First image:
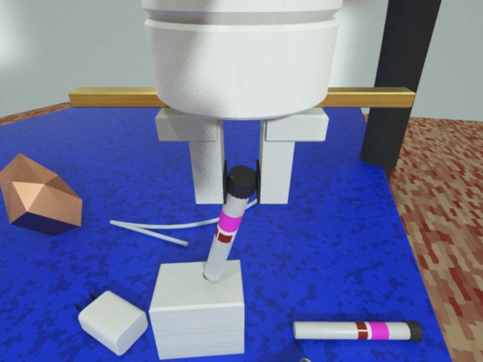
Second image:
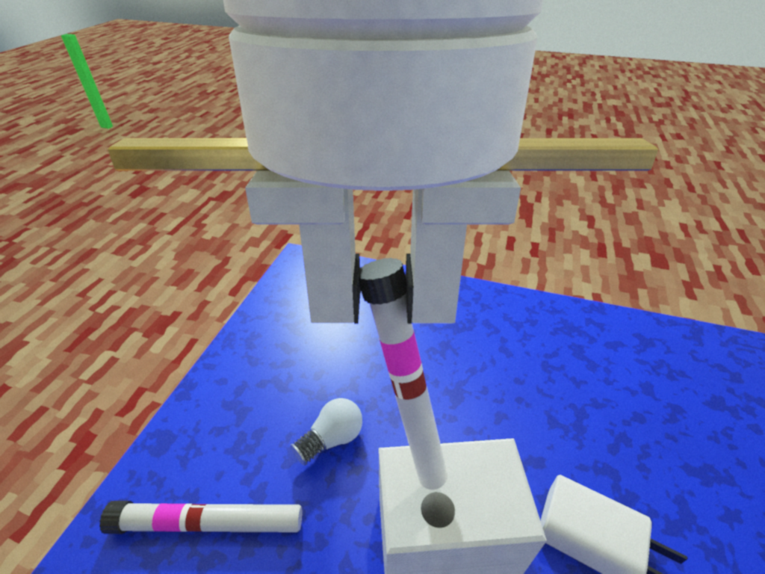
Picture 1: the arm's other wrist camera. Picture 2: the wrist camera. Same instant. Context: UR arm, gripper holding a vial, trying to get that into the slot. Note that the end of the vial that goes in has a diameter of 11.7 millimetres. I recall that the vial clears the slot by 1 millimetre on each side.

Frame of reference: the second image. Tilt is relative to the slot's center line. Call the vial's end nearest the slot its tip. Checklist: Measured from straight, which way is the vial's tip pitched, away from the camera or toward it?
The tip is pitched 12° toward the camera.

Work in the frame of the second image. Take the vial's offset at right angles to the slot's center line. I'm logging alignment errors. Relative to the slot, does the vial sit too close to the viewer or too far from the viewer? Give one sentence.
It sits too far from the viewer.

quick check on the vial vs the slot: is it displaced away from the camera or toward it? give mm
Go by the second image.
away from the camera, 7.7 mm

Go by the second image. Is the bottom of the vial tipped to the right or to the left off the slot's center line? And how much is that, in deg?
right, 17°
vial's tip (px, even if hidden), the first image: [212, 273]
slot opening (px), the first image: [211, 273]
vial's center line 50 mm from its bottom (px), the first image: [226, 230]
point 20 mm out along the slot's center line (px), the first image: [210, 252]
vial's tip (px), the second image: [433, 478]
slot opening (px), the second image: [437, 509]
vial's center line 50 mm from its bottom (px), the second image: [408, 379]
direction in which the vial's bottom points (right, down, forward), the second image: [0.23, 0.87, 0.43]
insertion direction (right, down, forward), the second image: [0.00, 0.74, 0.67]
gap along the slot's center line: 8.4 mm
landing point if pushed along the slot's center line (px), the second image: [431, 487]
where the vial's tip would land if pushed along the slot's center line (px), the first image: [213, 282]

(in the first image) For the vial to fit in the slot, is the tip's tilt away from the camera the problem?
Yes

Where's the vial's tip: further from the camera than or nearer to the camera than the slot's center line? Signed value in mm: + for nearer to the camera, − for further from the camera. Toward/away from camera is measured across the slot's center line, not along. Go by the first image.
8.7

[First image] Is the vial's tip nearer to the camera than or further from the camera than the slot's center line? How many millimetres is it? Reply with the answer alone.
nearer, 8.7 mm
